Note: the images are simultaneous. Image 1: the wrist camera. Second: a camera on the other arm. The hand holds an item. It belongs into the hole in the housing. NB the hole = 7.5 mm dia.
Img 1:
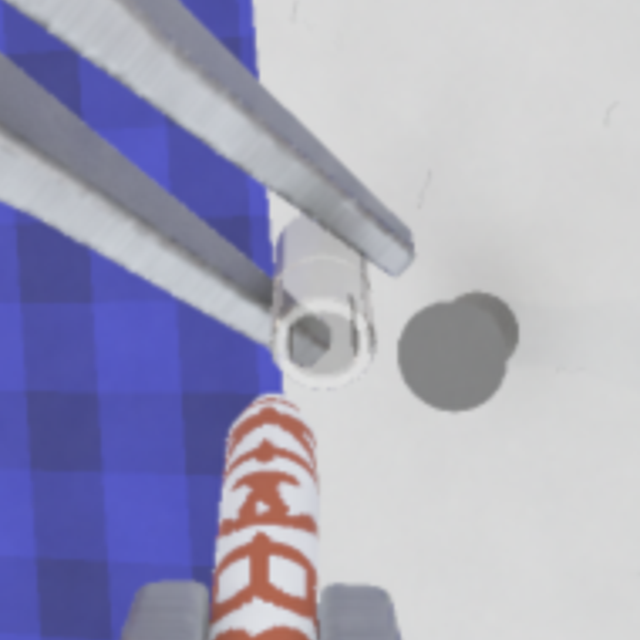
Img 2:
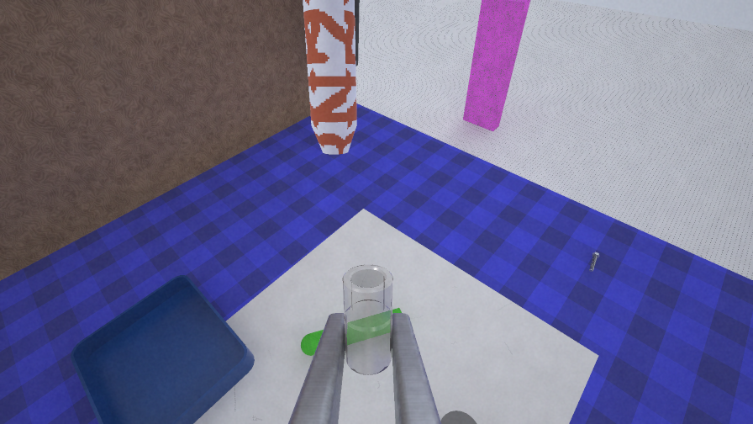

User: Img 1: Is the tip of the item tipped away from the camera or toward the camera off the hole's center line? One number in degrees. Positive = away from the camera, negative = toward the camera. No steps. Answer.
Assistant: 0
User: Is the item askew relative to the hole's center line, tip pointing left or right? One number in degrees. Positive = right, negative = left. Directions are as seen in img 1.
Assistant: 0
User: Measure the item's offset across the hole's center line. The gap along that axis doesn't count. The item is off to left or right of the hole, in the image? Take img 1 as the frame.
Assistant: Left
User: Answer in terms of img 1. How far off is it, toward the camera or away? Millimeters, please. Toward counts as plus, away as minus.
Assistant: +10 mm
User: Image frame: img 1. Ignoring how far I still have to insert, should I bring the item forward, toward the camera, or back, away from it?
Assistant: I should bring it back.
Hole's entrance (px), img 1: [323, 345]
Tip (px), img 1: [273, 415]
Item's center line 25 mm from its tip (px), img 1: [264, 622]
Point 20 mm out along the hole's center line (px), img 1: [325, 452]
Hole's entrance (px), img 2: [367, 276]
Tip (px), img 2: [335, 151]
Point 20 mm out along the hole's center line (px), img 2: [366, 190]
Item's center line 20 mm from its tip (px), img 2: [329, 9]
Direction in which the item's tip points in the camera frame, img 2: [0.00, 0.93, 0.36]
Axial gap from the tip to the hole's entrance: 30 mm
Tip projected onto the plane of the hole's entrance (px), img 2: [342, 304]
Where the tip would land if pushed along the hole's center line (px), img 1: [280, 260]
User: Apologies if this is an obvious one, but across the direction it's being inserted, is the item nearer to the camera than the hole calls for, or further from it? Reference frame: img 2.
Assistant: nearer
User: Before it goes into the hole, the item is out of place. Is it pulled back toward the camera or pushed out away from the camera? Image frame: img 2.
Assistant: Pulled back
